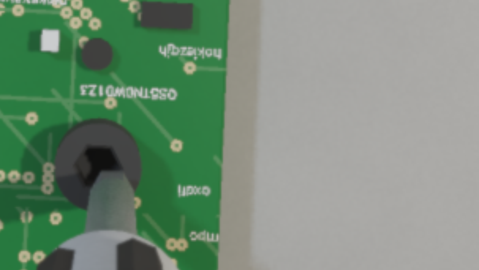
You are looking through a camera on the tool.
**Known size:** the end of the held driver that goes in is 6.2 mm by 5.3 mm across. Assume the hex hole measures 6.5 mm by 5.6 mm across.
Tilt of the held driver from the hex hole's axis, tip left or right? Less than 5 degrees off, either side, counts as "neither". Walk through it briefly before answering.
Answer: Tip at (112, 190)
50 mm back along its center line: (109, 255)
If it were straight, that would be at (115, 256)
The difference has a component of 6.0 px left
At about 9.14 px/mm, that's 6.0 / 9.14 = 0.7 mm
Its tail end leans asin(0.7 / 50) = 1° that way, so its tip points right
=> neither
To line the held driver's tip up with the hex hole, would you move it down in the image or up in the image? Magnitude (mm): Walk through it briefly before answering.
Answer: Tip at (112, 190), hex hole at (98, 167)
Gap along the axis ≈ 2.9 mm
Pushed straight in, it lands at (111, 187)
Its miss has a component of 19.5 px down in the image
Scale that way ≈ 7.01 px/mm
Offset = 19.5 / 7.01 = 2.8 mm
=> up, 2.8 mm
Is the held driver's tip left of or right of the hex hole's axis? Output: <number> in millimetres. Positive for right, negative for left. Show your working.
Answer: Tip at (112, 190), hex hole at (98, 167)
Gap along the axis ≈ 2.9 mm
Pushed straight in, it lands at (111, 187)
Its miss has a component of 13.9 px right
Scale that way ≈ 6.93 px/mm
Offset = 13.9 / 6.93 = 2.0 mm
=> 2.0
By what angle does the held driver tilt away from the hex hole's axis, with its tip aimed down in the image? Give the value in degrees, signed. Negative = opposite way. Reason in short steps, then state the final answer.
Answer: Tip at (112, 190)
50 mm back along its center line: (109, 255)
If it were straight, that would be at (115, 256)
The difference has a component of 0.7 px up in the image
At about 9.28 px/mm, that's 0.7 / 9.28 = 0.1 mm
Its tail end leans asin(0.1 / 50) = 0° that way
=> 0
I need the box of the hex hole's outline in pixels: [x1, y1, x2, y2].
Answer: [76, 147, 119, 188]
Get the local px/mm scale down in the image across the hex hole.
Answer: 7.0
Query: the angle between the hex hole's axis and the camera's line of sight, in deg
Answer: 7 degrees
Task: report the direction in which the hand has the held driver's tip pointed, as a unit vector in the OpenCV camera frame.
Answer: [0.01, 0.08, 1.00]
